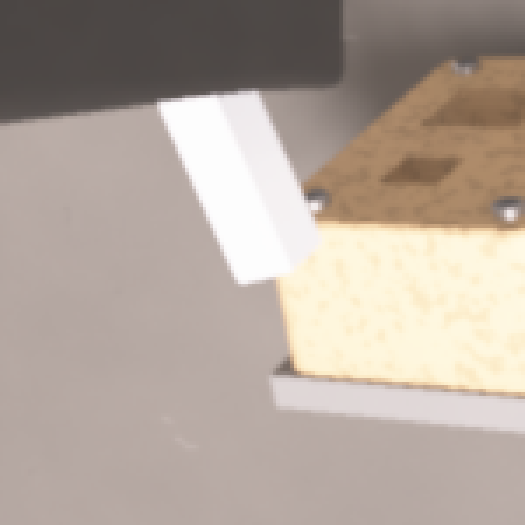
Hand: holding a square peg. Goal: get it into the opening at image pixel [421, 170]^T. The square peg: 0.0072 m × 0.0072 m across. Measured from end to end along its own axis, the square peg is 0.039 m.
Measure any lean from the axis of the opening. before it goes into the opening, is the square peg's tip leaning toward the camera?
yes

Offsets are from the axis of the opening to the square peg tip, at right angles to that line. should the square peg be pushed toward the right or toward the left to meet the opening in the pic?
toward the right

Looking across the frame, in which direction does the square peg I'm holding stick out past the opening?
To the left.

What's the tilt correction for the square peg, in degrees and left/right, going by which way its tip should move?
12.8° left

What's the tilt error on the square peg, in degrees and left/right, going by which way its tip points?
12.8° right

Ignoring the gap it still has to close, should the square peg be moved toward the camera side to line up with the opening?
No
